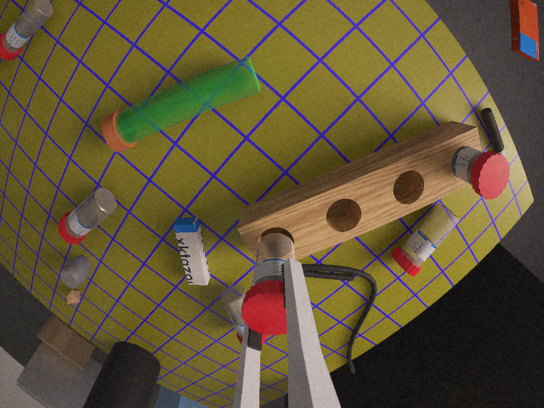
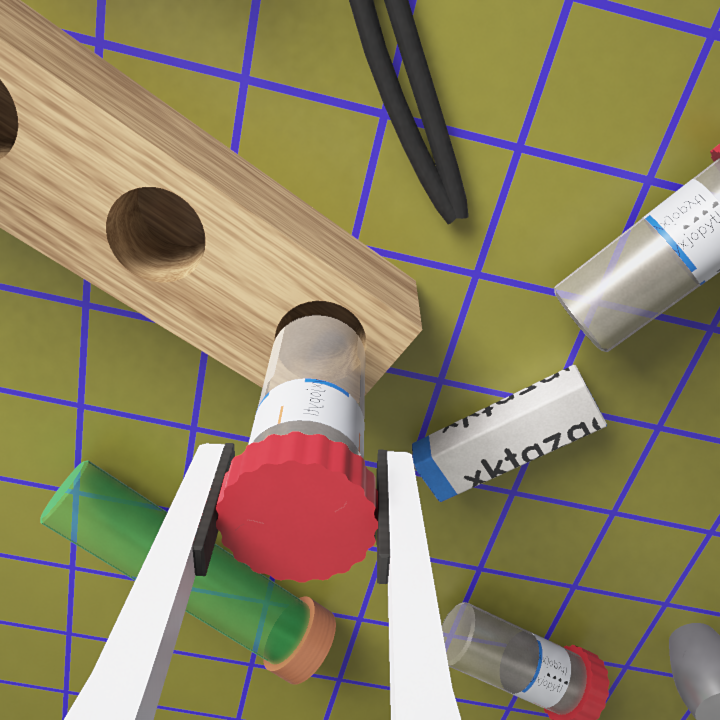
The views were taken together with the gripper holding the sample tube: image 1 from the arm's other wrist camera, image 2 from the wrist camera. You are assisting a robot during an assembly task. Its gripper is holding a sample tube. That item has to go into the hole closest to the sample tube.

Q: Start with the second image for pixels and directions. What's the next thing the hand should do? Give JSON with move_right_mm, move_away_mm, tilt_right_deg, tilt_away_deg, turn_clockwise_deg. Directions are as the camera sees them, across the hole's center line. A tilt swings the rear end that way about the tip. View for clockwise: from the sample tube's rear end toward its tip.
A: {"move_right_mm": 0.0, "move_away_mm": -0.2, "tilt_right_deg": 0, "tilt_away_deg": -2, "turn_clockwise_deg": 0}
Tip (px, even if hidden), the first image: (275, 248)
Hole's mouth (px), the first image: (276, 243)
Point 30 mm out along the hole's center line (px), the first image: (276, 268)
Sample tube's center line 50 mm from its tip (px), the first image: (273, 296)
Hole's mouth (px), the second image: (320, 343)
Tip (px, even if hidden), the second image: (318, 355)
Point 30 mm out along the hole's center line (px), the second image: (312, 400)
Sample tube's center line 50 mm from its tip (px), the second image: (303, 476)
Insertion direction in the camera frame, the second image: [0.02, -0.49, 0.87]
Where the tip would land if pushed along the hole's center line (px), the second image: (320, 343)
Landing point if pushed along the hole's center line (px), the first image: (275, 242)
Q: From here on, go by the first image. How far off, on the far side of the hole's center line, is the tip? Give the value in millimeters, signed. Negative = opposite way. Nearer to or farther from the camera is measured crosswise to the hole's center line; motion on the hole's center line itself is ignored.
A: -0.1
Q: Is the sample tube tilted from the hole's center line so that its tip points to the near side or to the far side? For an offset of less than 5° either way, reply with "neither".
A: neither
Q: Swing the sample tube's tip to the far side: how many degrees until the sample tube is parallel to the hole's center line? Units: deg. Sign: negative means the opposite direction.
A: -1
